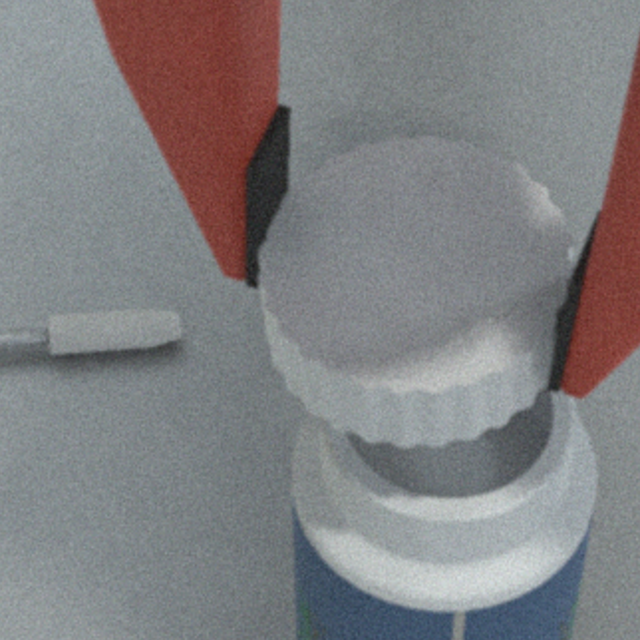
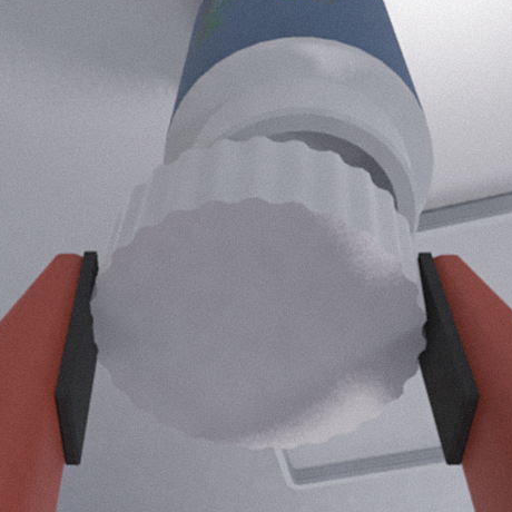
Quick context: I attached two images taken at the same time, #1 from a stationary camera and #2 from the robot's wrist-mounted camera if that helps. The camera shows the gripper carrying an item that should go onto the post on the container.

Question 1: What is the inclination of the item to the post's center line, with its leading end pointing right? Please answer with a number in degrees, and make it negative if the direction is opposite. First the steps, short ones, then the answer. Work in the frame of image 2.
Leading end at (260, 272)
10 mm back along its center line: (257, 312)
If it were straight, that would be at (259, 308)
The difference has a component of 2.1 px left
At about 6.51 px/mm, that's 2.1 / 6.51 = 0.3 mm
Its rear end leans asin(0.3 / 10) = 2° that way, so its leading end points right
Answer: 2
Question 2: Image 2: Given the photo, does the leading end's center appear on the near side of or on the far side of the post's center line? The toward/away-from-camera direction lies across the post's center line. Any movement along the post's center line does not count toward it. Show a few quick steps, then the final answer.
Image 2: leading end at (260, 272), post at (299, 221)
Image 1: leading end at (417, 317), post at (448, 410)
Let g be the gap along the axis, d the offset away from image 2's camera, and s the offset to the right in image 2
s ≈ -6.8 mm
In image 2 it looks 8.0 mm out along the axis: 0.51 g + 0.86 d + 0.04 s = 8.0
In image 1 it looks 14.7 mm out along the axis: 0.58 g - 0.79 d - 0.19 s = 14.7
Solving: g = 20.0 mm, d = -2.3 mm
Answer: near side
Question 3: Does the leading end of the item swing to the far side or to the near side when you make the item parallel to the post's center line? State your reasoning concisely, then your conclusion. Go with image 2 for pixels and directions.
If it were straight, the item would be seen about 34° from end-on
It's seen about 38° from end-on
Its rear end leans 38 - 34 = 4° to the far side, so its leading end points to the near side
Answer: far side
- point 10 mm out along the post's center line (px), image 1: (450, 375)
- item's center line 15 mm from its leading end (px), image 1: (415, 264)
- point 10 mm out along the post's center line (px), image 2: (300, 250)
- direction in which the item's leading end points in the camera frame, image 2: [0.08, -0.63, 0.77]
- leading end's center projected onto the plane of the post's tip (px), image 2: (261, 211)
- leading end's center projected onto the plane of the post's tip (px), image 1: (414, 389)
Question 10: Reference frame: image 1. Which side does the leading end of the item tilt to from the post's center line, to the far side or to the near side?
far side
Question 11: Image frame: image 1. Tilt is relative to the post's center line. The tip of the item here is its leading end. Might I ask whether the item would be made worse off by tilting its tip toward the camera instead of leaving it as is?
No
